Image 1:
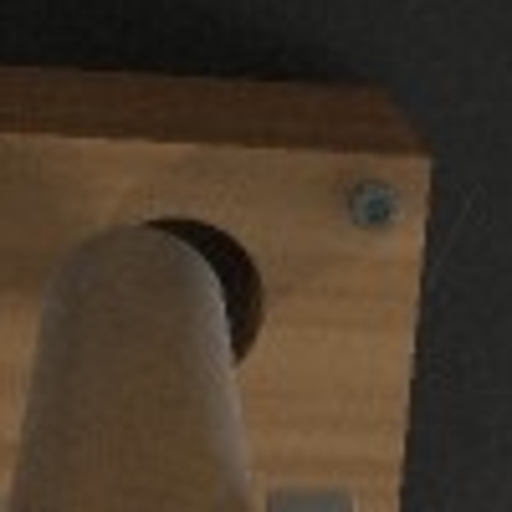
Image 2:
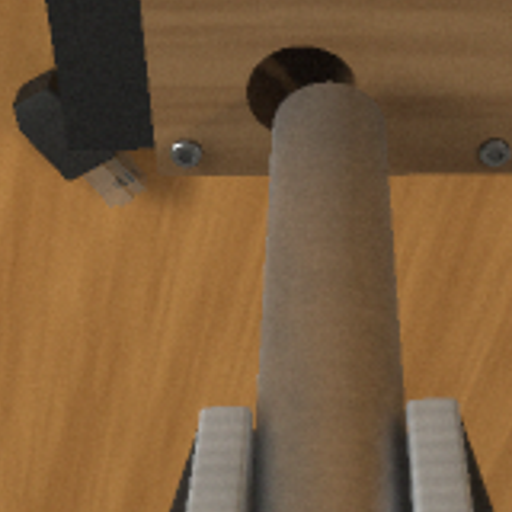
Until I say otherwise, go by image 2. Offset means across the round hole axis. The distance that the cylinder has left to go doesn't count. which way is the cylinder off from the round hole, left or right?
right
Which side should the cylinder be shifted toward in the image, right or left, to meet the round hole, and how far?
Left, 4.5 mm
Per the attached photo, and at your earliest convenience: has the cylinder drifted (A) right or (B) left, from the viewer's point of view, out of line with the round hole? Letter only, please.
A
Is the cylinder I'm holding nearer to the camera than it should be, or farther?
It's farther than it should be.
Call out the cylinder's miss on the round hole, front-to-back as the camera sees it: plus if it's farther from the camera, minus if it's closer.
+1.1 mm
